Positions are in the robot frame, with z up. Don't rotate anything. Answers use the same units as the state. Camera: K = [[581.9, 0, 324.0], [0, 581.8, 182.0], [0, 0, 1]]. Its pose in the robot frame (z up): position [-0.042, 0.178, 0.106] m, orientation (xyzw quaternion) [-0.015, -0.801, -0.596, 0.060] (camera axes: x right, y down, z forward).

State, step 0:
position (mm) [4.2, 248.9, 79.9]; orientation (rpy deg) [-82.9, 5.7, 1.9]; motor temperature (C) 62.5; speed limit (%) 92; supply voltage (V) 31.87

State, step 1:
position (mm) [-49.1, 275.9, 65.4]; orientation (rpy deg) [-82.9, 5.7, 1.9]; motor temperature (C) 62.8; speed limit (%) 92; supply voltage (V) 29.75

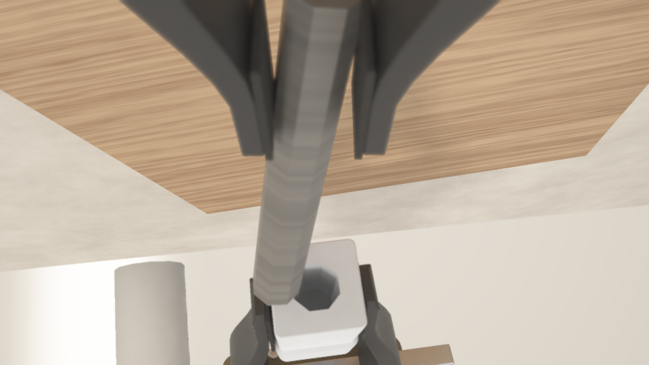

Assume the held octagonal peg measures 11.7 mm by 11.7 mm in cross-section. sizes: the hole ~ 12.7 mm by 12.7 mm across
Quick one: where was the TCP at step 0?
[4.2, 248.9, 79.9]
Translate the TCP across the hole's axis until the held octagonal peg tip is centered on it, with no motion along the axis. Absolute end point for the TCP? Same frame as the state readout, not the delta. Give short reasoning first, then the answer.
Now at [-49.1, 275.9, 65.4]
Move by [-10.7, 0.0, 0.2]
x: -49.1 - 10.7 = -59.8
y: 275.9 + 0.0 = 275.9
z: 65.4 + 0.2 = 65.6
So: [-59.8, 275.9, 65.6]
